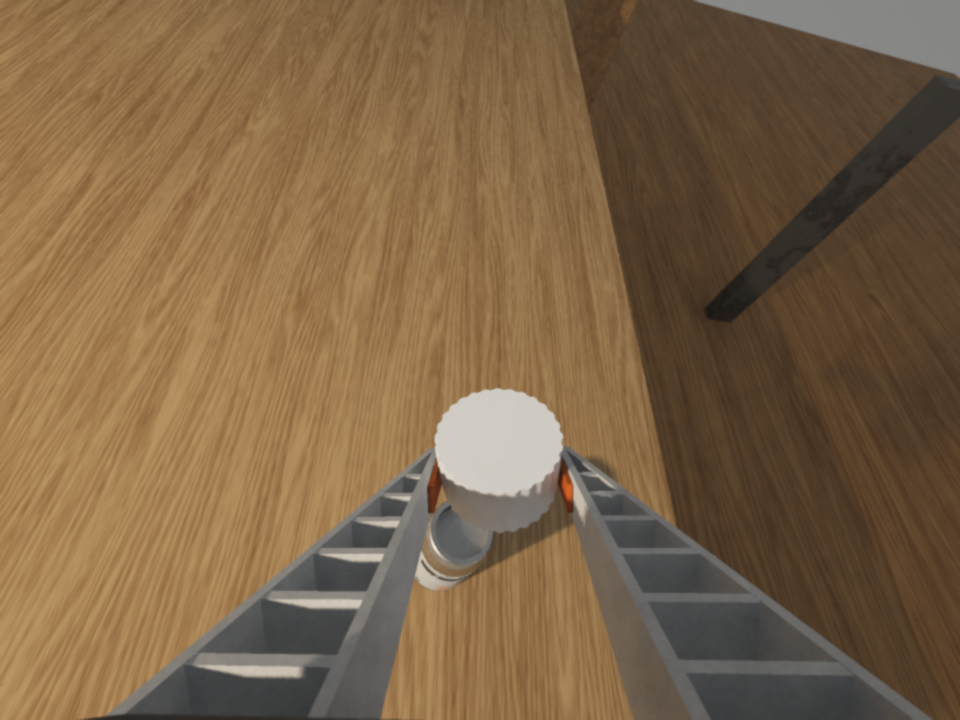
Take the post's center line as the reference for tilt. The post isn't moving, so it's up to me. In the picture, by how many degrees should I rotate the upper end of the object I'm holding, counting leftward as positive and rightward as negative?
-15°

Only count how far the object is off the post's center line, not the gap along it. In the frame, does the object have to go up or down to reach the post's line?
It has to go up in the frame.

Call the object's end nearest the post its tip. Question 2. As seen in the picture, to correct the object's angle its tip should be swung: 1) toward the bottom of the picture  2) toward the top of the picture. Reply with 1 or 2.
2

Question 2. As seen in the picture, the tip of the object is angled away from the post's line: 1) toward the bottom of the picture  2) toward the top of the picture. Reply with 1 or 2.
1

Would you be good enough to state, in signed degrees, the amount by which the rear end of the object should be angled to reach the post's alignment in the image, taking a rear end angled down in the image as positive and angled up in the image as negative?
+12°

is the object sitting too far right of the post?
no

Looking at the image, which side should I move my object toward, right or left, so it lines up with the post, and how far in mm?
Right, 3.6 mm
